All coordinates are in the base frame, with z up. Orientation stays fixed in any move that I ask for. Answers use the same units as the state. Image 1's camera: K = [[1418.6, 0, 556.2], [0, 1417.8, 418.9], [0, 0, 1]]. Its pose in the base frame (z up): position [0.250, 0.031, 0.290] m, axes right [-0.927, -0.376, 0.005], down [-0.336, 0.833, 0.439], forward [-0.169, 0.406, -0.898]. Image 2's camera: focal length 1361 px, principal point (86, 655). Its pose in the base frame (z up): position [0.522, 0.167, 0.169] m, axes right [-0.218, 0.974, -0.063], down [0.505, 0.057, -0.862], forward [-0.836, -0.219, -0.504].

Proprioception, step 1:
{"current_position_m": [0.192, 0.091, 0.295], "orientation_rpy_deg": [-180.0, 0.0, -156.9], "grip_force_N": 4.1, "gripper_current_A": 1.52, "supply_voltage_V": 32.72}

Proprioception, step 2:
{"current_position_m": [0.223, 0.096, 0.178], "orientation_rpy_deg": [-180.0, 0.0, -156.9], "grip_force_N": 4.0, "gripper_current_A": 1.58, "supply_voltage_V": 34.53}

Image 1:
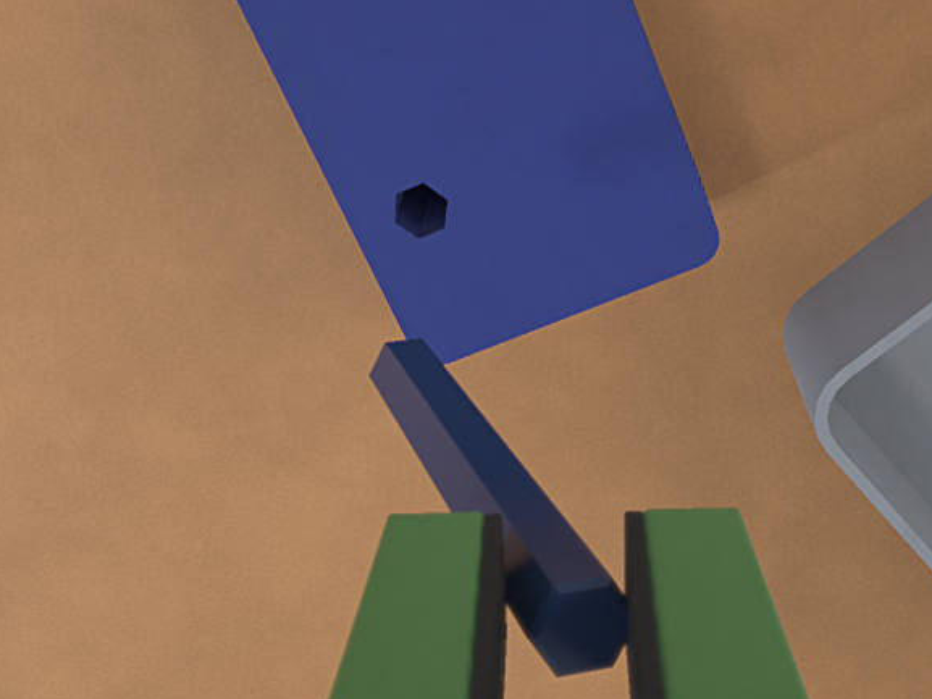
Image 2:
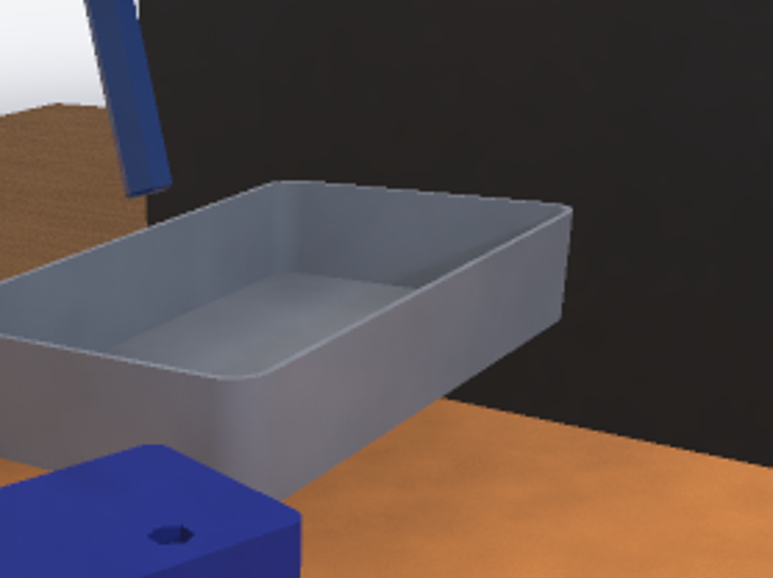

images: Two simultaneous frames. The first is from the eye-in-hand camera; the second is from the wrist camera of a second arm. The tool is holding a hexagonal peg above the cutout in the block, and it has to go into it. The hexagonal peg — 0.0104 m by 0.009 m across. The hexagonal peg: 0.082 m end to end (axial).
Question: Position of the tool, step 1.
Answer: [0.192, 0.091, 0.295]
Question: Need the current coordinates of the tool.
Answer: [0.223, 0.096, 0.178]
